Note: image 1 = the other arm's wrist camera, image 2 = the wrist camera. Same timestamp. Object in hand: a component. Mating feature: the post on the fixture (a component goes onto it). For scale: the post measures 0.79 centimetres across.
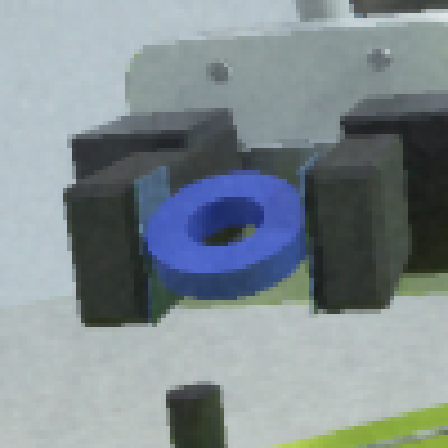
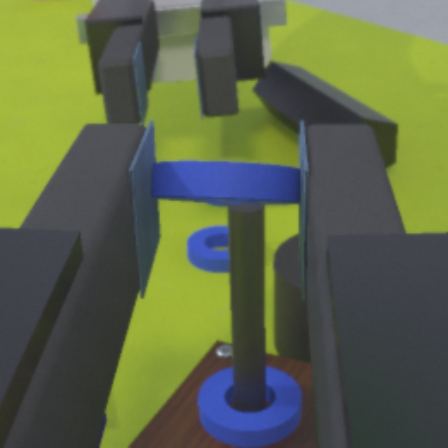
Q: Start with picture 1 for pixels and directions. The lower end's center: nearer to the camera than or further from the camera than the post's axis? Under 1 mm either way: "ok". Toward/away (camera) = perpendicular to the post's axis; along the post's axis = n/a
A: Further
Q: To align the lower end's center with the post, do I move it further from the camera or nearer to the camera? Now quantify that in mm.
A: 27.5 mm nearer
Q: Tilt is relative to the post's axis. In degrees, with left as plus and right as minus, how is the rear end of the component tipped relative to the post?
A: +8°
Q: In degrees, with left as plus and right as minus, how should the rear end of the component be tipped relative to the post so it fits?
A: -8°
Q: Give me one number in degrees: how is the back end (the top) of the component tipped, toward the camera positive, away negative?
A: +28°
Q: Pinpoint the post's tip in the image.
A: (193, 391)
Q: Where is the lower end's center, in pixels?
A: (233, 250)
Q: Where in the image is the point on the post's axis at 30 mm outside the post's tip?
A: (167, 179)
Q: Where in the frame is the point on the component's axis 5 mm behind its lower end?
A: (226, 224)
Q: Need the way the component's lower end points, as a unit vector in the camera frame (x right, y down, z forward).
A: [0.13, 0.71, 0.69]
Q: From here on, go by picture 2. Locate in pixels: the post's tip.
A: (245, 203)
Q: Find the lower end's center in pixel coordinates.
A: (225, 201)
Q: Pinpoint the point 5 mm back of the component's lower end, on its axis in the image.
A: (226, 172)
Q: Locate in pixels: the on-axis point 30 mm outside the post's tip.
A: (243, 65)
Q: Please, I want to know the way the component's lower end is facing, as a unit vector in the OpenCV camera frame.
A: [-0.03, 0.97, -0.23]
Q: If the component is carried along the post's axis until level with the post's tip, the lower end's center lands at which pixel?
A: (227, 276)
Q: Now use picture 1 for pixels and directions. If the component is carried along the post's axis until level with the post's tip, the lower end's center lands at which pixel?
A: (243, 341)
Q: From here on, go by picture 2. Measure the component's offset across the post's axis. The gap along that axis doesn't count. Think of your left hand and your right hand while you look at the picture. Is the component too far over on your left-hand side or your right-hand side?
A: It's too far over on the left-hand side.
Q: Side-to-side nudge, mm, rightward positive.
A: 3.8 mm
